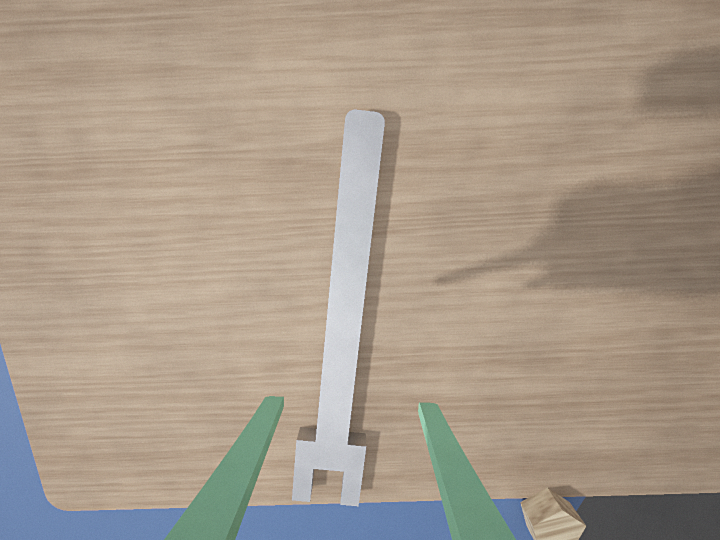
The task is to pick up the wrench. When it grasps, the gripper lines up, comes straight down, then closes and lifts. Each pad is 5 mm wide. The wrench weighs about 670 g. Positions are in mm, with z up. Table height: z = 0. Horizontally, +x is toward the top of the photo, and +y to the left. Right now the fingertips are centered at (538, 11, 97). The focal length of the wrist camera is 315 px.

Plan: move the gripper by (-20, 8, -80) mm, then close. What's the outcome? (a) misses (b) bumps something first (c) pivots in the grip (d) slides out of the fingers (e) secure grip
a
